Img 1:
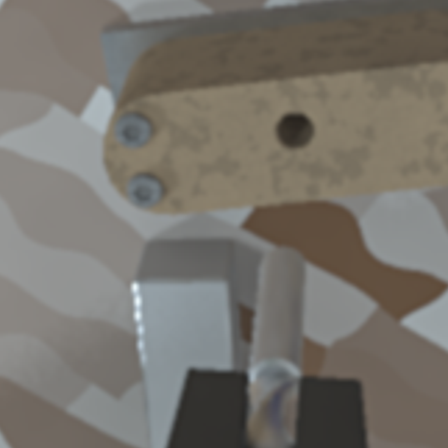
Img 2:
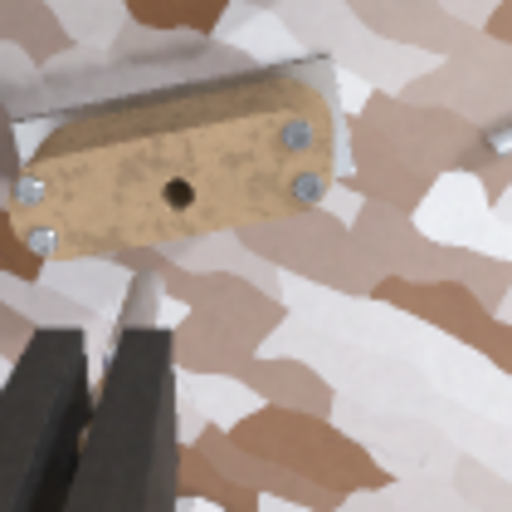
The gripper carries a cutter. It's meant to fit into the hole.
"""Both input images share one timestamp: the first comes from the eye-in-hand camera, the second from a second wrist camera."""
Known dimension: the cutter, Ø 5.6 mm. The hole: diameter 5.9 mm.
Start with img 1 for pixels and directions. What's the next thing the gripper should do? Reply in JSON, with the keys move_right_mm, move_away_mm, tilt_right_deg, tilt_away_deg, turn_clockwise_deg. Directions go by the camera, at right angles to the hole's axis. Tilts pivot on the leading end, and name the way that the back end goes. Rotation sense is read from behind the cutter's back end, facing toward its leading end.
{"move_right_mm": 0.0, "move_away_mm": 0.0, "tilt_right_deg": 0, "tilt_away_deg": 1, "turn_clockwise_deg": 0}
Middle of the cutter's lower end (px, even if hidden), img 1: (283, 265)
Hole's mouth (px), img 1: (295, 130)
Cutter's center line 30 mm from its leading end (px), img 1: (273, 392)
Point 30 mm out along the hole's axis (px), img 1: (287, 216)
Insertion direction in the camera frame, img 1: [0.01, -0.39, 0.92]
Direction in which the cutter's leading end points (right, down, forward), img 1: [0.00, -0.38, 0.92]
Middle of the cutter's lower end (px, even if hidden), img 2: (148, 284)
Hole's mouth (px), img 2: (177, 194)
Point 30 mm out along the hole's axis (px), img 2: (158, 252)
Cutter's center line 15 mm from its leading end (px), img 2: (135, 325)
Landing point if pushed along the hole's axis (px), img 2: (177, 195)
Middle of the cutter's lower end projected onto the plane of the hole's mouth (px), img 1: (295, 130)
